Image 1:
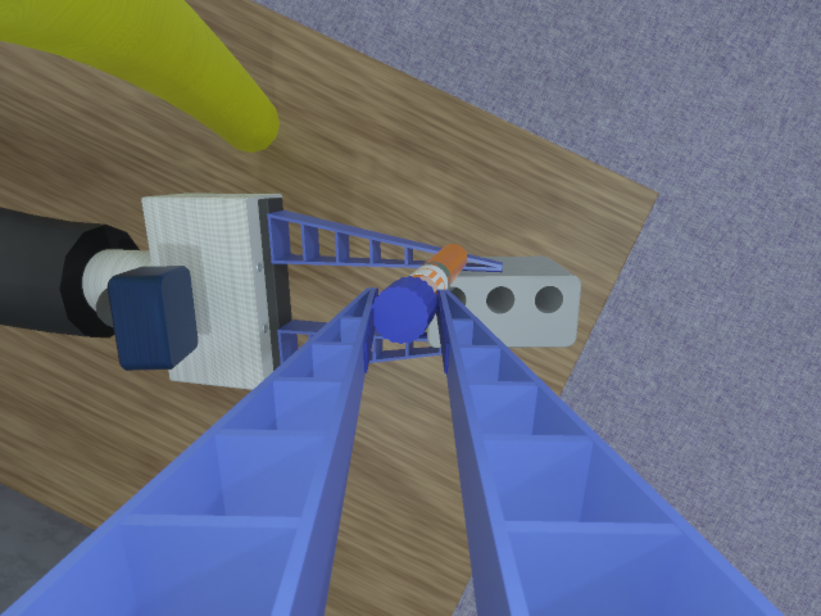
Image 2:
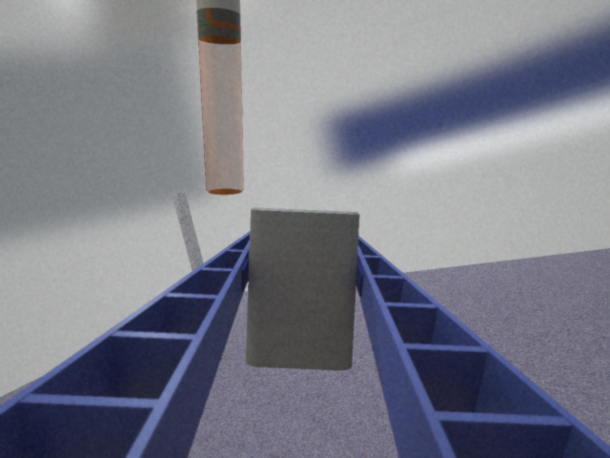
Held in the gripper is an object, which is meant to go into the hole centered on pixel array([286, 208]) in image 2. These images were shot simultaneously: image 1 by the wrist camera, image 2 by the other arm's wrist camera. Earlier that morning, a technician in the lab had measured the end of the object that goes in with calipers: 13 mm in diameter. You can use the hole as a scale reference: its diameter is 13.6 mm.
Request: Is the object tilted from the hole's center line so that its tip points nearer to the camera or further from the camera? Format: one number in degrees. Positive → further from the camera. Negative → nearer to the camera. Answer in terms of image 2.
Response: 13
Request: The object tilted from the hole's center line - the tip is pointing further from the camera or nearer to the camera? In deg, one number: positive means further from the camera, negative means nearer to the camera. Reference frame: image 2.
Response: 13
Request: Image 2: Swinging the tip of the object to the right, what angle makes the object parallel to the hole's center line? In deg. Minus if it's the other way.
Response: -3
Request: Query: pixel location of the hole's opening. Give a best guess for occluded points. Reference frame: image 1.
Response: (452, 300)
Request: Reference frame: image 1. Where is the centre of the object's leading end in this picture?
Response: (453, 257)
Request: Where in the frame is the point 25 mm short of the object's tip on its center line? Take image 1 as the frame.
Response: (443, 267)
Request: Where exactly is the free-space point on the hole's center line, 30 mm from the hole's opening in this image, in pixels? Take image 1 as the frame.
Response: (458, 319)
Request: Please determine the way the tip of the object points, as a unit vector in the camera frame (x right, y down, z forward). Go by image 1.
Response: [0.23, -0.26, 0.94]
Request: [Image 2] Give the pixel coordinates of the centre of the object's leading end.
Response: (225, 191)
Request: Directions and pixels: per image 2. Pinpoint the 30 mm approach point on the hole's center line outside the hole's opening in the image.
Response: (290, 121)
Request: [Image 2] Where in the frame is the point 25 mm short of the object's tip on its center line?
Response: (222, 115)
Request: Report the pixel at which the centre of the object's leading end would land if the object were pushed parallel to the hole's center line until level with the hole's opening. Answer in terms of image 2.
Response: (224, 206)
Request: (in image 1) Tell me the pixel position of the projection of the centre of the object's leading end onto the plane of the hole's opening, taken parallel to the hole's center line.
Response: (452, 255)
